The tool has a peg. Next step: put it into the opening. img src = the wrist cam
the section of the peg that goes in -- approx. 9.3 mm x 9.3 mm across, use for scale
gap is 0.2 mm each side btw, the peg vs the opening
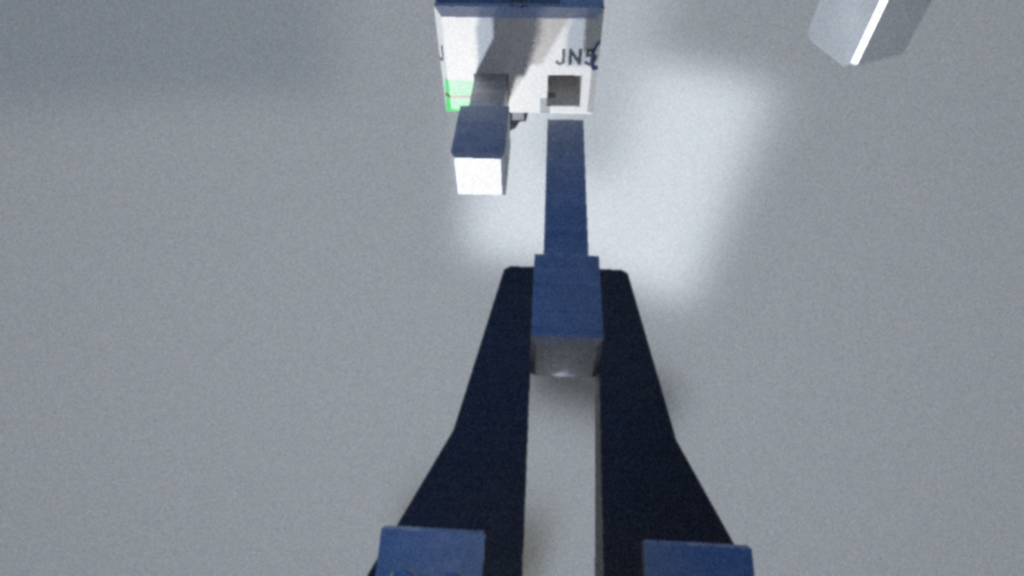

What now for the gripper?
It's lined up and straight, so push it straight in.
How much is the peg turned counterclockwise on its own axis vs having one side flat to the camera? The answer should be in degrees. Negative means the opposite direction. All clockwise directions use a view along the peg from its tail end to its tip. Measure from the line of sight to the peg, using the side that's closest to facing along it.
-3
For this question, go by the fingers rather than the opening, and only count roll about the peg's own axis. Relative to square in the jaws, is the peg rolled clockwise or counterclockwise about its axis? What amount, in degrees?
0°
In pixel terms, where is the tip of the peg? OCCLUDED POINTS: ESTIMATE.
(564, 134)
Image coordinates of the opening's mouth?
(564, 90)
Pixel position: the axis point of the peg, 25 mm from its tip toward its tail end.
(564, 196)
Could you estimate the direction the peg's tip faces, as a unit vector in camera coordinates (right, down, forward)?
[0.06, -0.77, 0.64]
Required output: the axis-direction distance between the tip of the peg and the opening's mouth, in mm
21.1 mm
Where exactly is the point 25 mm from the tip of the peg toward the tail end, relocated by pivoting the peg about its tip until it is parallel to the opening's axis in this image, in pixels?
(564, 196)
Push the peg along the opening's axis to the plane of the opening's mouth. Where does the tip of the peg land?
(564, 90)
